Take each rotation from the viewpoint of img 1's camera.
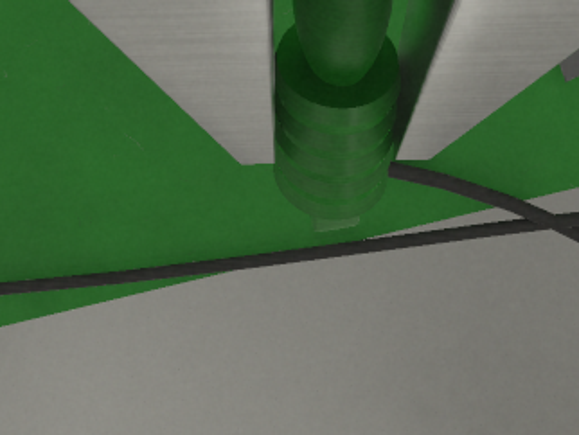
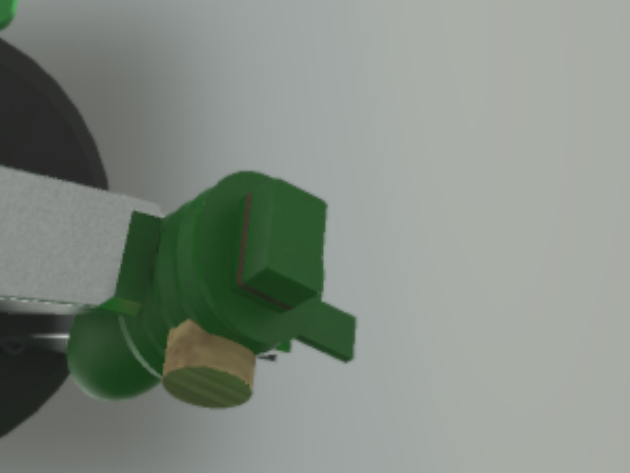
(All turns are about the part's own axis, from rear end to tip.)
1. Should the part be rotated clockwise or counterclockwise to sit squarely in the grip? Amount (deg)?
11° clockwise
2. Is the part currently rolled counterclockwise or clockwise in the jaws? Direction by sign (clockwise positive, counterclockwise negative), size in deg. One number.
-11
